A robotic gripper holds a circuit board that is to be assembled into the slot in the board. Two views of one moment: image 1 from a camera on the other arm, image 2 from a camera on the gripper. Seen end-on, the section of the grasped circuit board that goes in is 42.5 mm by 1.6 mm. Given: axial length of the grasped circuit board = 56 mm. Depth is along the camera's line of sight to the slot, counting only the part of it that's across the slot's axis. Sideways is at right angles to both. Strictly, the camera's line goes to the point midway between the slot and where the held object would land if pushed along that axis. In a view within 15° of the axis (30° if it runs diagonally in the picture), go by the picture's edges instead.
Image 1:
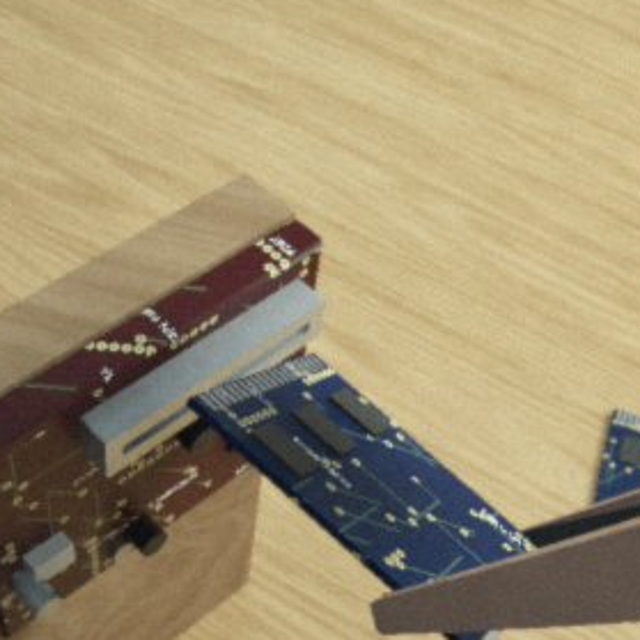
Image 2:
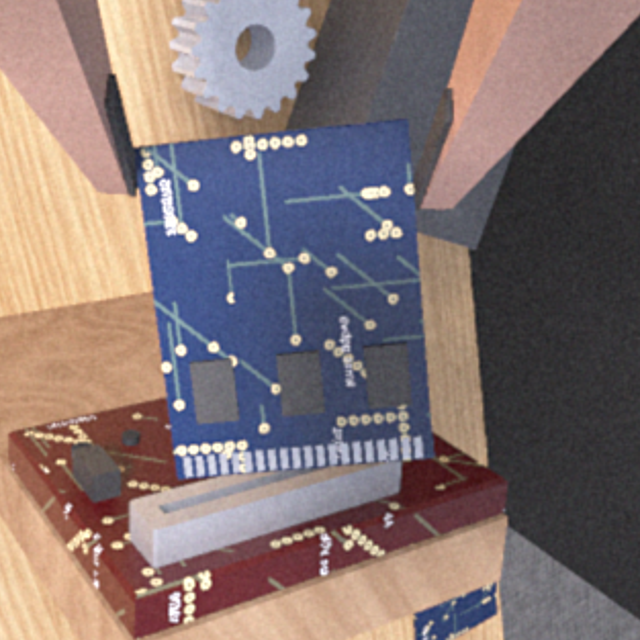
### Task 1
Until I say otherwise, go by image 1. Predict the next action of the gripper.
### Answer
Tilt the circuit board's rear end 10° toward the viewer, pivoting on its leading end. Roll it 33° anticlockwise, as seen from its rear end. Shift the circuit board 5.2 mm toward the bottom of the picture and 8.5 mm away from the viewer. Then slide it straight in.
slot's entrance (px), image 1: (220, 386)
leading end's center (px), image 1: (254, 375)
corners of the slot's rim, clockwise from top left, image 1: (122, 446), (310, 321), (308, 331), (122, 455)
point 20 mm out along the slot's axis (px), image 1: (300, 458)
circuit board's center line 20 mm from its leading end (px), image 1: (344, 454)
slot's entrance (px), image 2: (272, 478)
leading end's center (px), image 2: (305, 467)
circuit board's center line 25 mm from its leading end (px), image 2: (289, 323)
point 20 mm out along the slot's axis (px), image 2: (277, 374)
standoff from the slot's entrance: 7.5 mm
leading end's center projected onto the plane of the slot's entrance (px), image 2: (302, 506)
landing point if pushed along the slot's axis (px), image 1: (224, 348)
